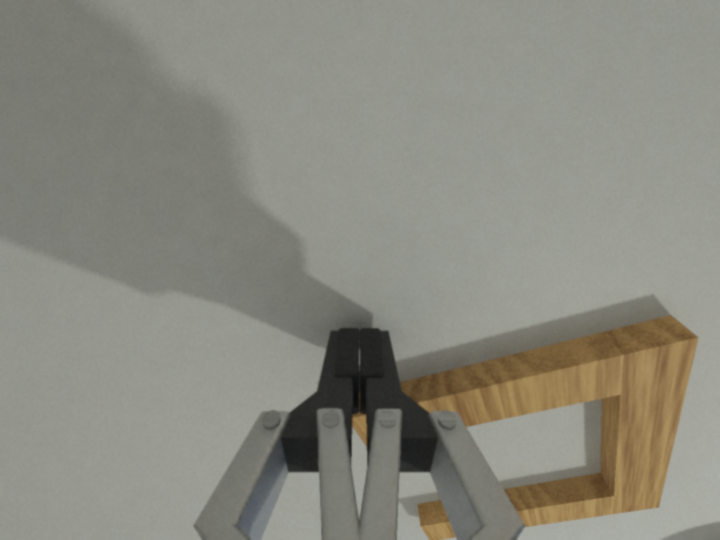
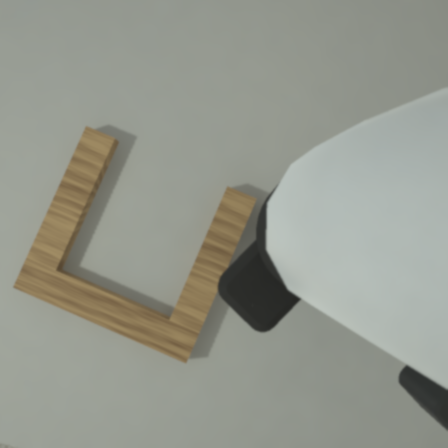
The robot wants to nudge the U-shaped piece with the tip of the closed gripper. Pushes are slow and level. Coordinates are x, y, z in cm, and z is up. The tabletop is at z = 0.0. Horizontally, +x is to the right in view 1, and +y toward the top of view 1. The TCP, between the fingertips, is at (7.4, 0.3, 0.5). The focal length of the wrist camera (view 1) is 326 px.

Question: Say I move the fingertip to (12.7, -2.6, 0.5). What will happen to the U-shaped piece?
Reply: It slides along with almost no turn.
